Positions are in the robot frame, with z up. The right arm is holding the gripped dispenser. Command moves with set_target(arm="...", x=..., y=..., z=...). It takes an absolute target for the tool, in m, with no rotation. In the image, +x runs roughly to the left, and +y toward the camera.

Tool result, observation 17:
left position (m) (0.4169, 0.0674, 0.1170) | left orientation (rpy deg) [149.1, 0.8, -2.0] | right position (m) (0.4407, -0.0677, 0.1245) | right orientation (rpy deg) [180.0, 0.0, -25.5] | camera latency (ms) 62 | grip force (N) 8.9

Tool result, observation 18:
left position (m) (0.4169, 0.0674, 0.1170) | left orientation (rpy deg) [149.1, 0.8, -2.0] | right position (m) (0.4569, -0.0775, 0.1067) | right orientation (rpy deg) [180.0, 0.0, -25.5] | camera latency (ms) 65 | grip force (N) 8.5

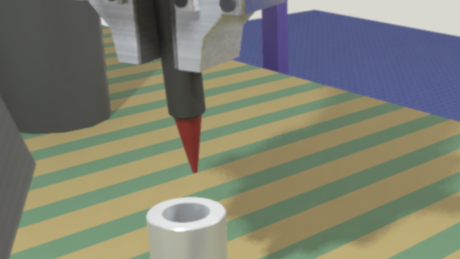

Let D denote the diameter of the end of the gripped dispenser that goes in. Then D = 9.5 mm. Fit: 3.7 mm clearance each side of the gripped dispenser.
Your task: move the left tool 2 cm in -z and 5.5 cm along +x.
set_target(arm="left", x=0.4719, y=0.0674, z=0.0970)

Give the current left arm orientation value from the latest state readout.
[149.1, 0.8, -2.0]

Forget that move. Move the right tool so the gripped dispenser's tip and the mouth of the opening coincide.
set_target(arm="right", x=0.4613, y=-0.0800, z=0.0905)
